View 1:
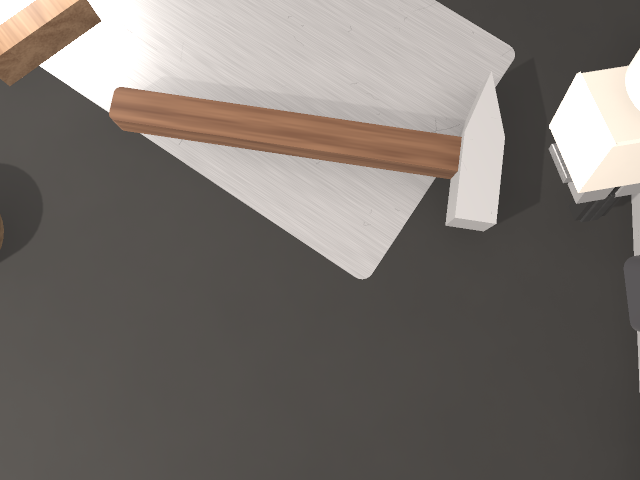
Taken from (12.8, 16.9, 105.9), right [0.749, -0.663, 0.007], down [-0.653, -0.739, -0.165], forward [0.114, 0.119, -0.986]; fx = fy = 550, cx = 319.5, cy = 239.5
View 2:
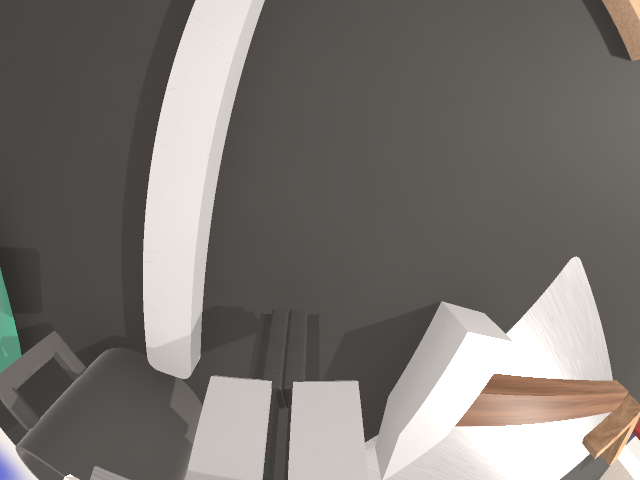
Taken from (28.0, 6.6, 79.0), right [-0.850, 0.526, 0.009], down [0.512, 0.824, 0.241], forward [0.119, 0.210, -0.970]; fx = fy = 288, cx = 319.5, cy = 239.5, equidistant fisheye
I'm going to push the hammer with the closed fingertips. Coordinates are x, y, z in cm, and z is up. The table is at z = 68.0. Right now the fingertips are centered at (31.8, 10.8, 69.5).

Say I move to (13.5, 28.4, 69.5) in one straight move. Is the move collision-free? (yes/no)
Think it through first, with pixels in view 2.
Path of the gripper's tip: (290, 321) to (625, 346)
Height above the table: 1.5 cm to 1.5 cm
After 4.6 cm, a finger hits the hammer at (443, 373).
Answer: no
